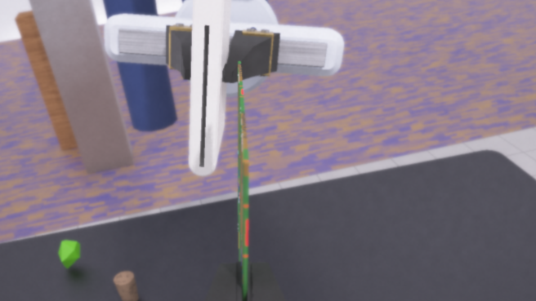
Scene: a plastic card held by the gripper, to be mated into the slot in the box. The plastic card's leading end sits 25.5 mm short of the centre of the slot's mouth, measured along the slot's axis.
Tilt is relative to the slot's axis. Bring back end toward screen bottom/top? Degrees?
Toward screen top, 3.5°
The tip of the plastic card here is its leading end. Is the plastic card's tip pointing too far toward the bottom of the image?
No
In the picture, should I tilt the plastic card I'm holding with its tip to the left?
No
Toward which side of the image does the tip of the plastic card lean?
Left
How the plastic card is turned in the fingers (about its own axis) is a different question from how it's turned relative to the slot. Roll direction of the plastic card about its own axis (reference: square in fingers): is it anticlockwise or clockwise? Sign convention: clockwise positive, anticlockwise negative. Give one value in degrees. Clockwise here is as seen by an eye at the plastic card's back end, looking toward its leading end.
1.4
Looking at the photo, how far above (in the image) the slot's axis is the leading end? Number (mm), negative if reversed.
-8.6
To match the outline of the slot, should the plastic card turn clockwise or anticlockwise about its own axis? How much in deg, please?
Clockwise, 3.6 deg
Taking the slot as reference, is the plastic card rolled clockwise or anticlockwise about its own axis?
Anticlockwise
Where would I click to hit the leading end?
(239, 140)
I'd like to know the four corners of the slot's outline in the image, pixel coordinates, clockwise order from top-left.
(204, 26), (209, 26), (204, 166), (199, 165)
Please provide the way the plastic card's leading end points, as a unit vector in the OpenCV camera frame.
[-0.01, -0.46, 0.89]
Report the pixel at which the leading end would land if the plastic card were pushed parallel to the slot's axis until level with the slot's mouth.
(241, 122)
